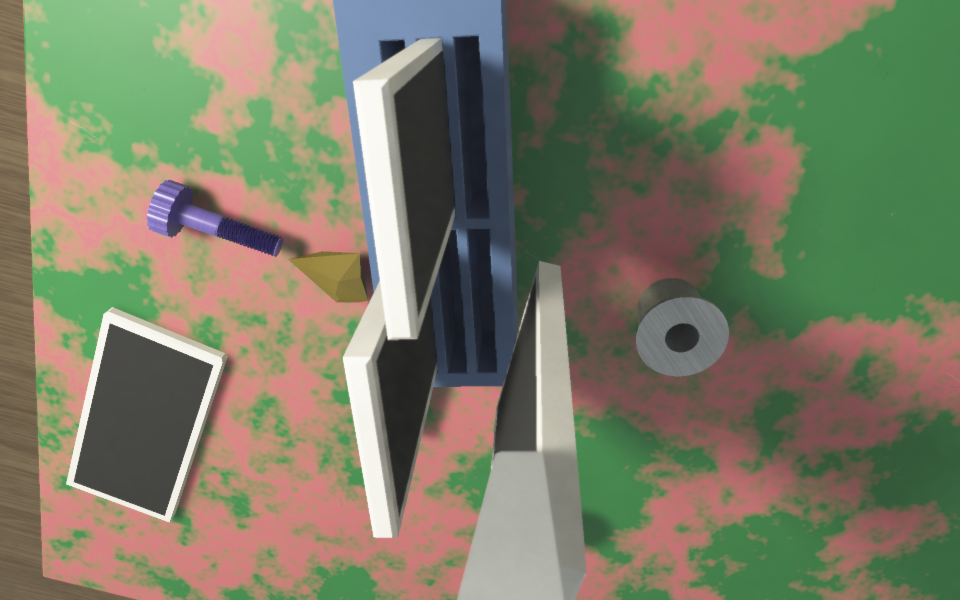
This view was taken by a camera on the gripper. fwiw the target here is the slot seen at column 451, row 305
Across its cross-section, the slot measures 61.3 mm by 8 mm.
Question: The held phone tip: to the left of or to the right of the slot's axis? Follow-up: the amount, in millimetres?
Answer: 28 mm right
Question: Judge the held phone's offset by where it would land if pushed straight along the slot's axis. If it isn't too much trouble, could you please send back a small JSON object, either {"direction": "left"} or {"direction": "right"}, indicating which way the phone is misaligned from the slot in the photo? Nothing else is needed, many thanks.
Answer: {"direction": "right"}
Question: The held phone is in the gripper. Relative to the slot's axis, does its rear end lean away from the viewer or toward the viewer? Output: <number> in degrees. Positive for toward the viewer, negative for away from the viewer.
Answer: -1
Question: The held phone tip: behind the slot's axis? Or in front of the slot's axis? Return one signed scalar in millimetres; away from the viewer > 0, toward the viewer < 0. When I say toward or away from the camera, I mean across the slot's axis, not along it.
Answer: -4
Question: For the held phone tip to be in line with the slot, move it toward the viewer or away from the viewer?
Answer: away
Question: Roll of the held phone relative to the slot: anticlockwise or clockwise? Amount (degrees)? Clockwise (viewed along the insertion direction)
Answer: 16 degrees clockwise
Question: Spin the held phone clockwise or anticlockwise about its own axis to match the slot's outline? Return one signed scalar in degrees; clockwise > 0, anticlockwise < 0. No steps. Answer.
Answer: -16
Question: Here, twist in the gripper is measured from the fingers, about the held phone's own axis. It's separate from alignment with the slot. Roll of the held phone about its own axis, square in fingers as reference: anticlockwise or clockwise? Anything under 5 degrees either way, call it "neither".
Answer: clockwise
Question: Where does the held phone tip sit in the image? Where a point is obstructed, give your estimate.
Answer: [526, 339]
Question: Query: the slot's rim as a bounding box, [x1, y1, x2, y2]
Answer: [434, 230, 467, 373]
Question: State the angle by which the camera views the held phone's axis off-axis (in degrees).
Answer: 30
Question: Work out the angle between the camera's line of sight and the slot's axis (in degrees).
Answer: 28
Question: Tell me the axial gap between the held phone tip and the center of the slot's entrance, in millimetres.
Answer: 26
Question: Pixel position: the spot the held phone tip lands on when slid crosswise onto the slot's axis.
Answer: [443, 338]
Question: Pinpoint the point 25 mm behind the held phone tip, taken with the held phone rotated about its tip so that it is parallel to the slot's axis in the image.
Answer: [525, 378]
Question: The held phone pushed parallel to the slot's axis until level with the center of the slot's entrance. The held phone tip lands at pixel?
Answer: [526, 305]
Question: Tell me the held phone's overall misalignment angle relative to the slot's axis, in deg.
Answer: 1
